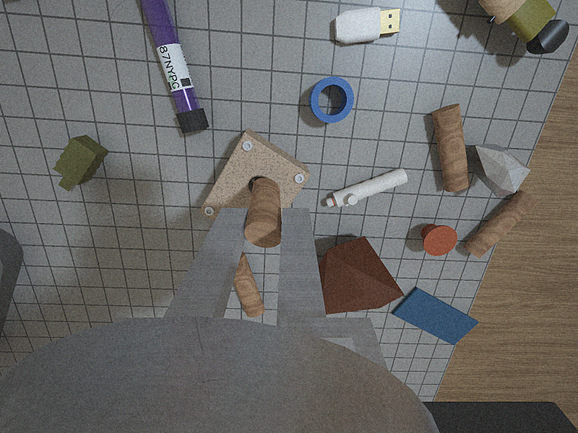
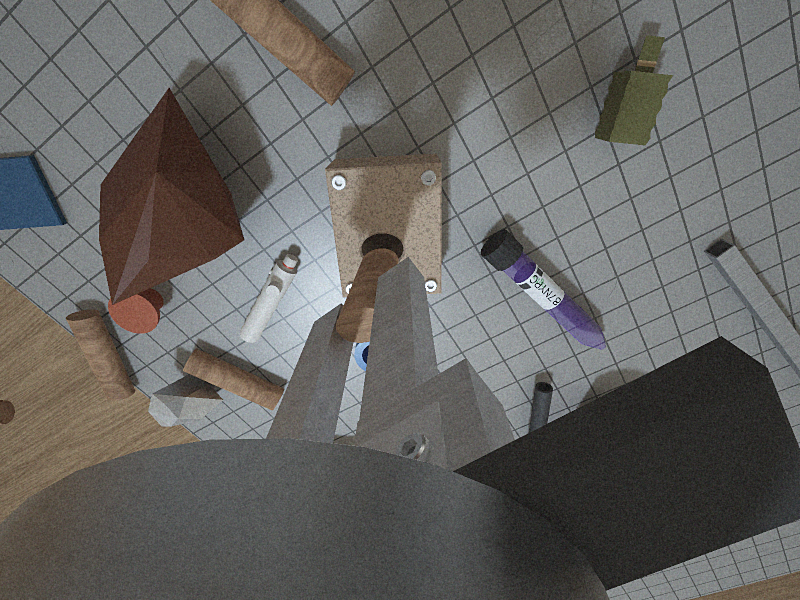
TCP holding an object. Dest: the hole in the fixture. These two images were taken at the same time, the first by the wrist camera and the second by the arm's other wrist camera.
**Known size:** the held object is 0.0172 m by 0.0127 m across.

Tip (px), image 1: (266, 187)
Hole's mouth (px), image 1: (262, 189)
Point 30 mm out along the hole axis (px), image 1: (259, 205)
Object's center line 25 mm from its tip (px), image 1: (265, 204)
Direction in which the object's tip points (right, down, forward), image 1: [-0.05, -0.45, 0.89]
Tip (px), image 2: (379, 262)
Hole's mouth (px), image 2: (382, 249)
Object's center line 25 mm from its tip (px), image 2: (373, 284)
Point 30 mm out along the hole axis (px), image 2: (378, 277)
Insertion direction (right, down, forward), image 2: [0.01, -0.47, 0.88]
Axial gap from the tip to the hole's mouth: 0.006 m
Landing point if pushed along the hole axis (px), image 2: (380, 257)
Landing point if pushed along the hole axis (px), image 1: (266, 185)
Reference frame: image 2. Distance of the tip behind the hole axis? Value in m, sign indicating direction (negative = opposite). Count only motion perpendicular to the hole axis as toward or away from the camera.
0.004
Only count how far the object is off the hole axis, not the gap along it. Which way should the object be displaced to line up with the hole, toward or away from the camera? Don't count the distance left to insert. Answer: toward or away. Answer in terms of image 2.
toward
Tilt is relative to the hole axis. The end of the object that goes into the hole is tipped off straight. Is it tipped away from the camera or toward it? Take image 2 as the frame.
away
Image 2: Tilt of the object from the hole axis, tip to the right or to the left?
Right
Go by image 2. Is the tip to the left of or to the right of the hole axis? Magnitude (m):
0.000 m
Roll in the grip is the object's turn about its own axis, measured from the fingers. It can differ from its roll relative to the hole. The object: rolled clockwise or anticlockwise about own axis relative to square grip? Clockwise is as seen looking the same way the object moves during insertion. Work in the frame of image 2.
Clockwise
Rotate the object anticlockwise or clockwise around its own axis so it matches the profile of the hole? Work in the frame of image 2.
Clockwise
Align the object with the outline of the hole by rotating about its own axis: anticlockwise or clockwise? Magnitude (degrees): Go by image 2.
Clockwise, 12°
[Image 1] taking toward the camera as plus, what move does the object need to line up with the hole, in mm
-3 mm
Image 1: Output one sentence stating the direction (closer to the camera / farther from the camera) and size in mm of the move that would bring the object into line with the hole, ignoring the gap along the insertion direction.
Move it 3 mm farther from the camera.
